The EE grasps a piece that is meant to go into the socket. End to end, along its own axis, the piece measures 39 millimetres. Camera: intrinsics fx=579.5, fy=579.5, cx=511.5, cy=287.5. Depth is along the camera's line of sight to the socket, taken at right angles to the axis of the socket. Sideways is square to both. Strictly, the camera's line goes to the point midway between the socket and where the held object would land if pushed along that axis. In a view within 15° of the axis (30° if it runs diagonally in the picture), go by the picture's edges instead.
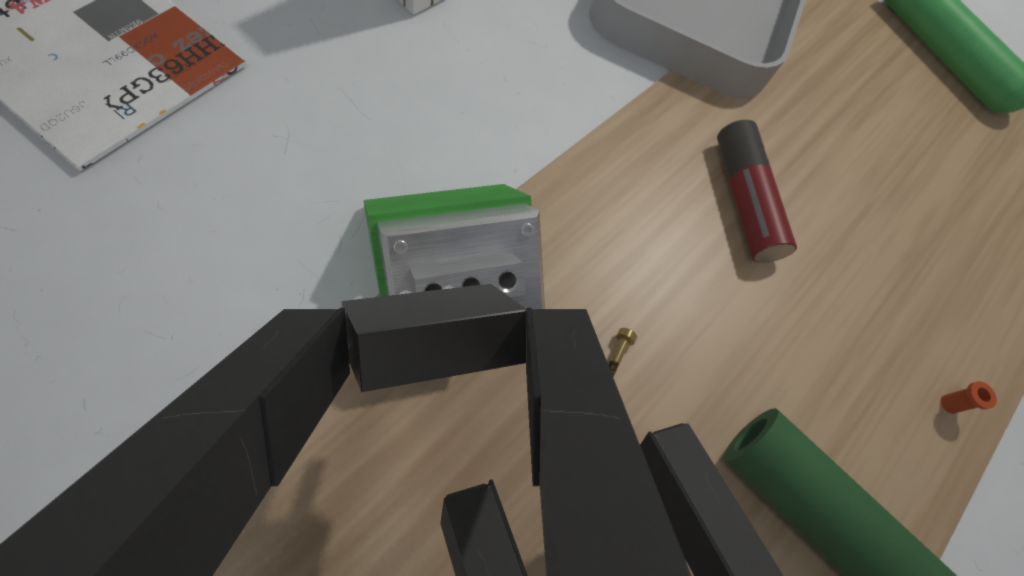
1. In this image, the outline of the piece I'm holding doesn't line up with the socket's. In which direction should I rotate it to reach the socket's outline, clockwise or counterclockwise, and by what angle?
Counterclockwise, 5°.

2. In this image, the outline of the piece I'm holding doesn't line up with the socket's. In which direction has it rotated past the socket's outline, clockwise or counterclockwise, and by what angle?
Clockwise, 5°.

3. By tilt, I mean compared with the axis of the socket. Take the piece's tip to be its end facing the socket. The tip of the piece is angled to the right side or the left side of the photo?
It is angled to the left side.

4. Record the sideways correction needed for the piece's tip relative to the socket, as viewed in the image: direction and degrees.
Right, 6°

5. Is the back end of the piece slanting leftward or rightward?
It slants rightward.

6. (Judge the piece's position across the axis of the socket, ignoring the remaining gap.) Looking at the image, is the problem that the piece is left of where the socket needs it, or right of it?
It's left of it.

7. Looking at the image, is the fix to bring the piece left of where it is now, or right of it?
The fix is to bring it right.

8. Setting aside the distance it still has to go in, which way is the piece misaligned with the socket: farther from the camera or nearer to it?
Nearer
